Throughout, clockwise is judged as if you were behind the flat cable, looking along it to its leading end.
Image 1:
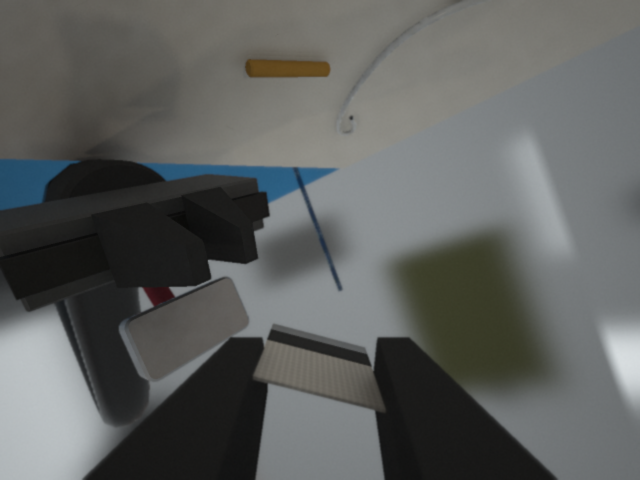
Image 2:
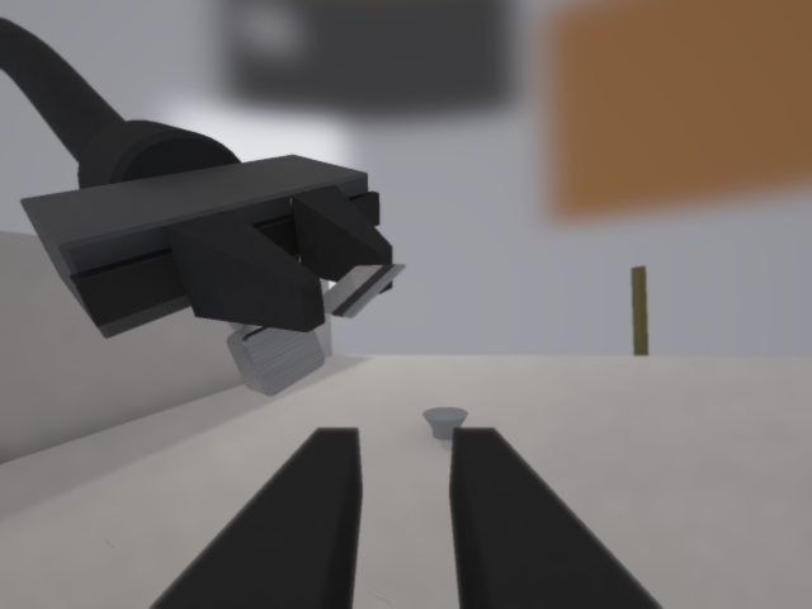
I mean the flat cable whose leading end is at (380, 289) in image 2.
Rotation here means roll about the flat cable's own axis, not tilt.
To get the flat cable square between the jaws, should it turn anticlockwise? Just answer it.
Yes
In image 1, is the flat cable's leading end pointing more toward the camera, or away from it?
Away
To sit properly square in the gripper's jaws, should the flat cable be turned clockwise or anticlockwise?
Anticlockwise
